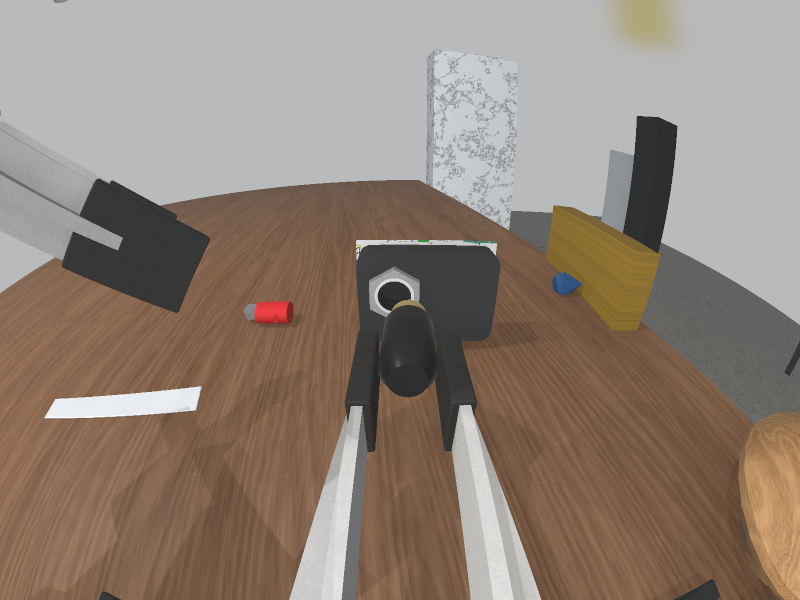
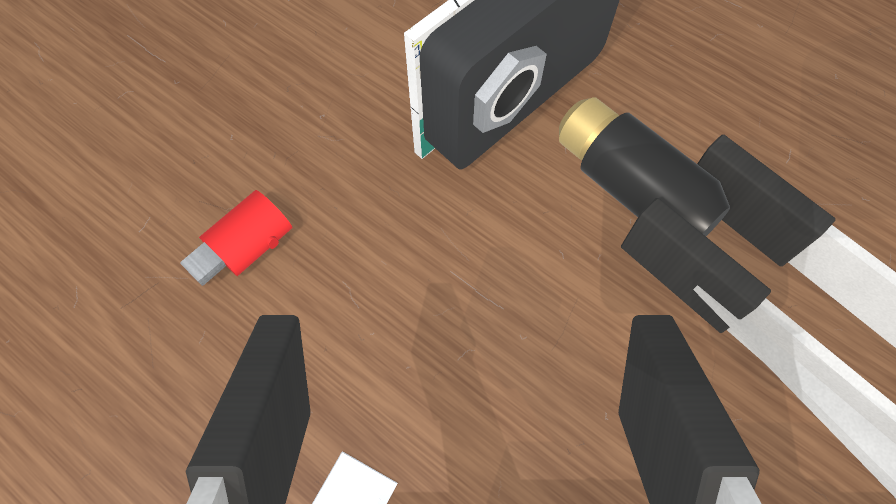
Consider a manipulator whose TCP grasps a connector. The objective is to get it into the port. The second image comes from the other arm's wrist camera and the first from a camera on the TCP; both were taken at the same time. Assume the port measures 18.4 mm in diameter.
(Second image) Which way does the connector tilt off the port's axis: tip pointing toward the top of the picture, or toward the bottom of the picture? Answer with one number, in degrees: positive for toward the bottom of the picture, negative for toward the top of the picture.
0
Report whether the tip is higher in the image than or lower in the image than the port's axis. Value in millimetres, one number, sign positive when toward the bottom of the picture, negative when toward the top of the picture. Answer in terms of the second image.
-6.1
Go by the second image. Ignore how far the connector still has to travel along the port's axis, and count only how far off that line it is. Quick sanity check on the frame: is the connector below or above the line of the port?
Above
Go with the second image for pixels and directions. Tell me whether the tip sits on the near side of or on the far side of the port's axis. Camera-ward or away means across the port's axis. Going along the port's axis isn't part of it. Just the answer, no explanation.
Far side
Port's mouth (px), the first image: (394, 296)
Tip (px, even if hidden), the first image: (408, 313)
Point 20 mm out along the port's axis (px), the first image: (393, 314)
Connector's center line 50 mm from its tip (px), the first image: (407, 374)
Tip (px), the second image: (572, 116)
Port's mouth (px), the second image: (514, 94)
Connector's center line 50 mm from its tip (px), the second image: (699, 217)
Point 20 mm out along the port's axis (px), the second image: (560, 132)
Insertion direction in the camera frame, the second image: [-0.69, -0.66, 0.28]
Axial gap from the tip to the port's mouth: 18.5 mm
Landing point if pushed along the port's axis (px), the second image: (529, 81)
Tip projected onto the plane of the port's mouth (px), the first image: (407, 297)
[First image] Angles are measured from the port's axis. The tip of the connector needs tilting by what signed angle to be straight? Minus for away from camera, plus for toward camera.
+4°
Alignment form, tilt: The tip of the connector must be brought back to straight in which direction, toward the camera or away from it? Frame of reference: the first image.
The tip must be brought back 4° toward the camera.
